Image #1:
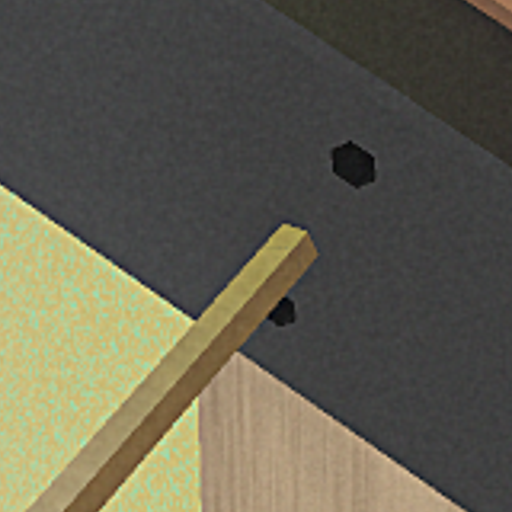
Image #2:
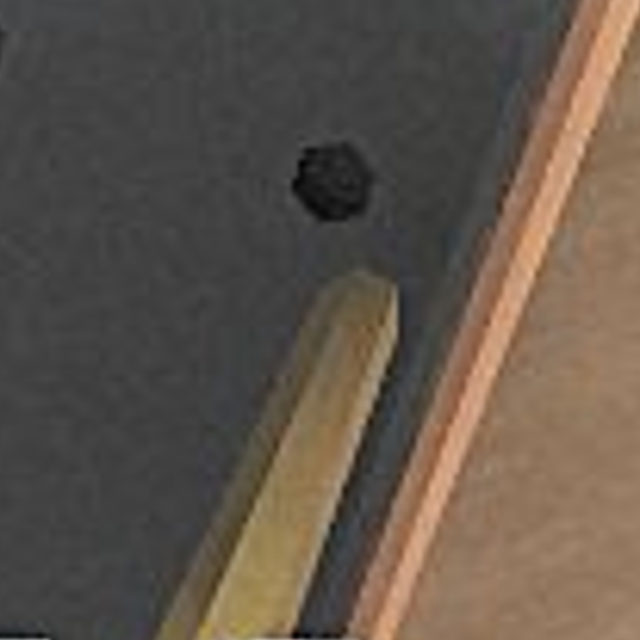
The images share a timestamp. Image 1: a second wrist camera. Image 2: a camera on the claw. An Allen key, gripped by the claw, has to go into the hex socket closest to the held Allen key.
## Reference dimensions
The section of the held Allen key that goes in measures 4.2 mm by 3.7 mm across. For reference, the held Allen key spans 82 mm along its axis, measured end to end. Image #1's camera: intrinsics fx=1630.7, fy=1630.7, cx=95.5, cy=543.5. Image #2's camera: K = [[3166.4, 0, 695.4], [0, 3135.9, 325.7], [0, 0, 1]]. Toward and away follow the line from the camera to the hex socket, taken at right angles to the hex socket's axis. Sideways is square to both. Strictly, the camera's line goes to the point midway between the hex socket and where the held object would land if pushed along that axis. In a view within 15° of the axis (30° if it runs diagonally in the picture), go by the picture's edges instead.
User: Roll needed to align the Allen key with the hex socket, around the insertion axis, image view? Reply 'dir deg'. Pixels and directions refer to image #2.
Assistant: cw 21

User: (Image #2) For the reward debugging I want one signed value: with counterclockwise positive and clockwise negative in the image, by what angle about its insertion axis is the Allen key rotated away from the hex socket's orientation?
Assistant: 21°

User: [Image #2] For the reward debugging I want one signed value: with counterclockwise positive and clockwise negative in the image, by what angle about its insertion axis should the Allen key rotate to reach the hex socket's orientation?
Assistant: -21°

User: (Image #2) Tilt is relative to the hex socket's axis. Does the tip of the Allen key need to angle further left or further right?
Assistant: Further right

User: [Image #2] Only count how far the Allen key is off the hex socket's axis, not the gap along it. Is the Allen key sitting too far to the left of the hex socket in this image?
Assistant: No

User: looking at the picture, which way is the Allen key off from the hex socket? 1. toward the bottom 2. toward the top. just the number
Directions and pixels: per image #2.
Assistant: 1

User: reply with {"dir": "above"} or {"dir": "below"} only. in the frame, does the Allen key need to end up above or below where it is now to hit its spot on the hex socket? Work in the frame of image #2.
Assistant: {"dir": "above"}

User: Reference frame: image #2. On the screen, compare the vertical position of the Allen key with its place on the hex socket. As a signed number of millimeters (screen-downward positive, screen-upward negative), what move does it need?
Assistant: -3.0 mm
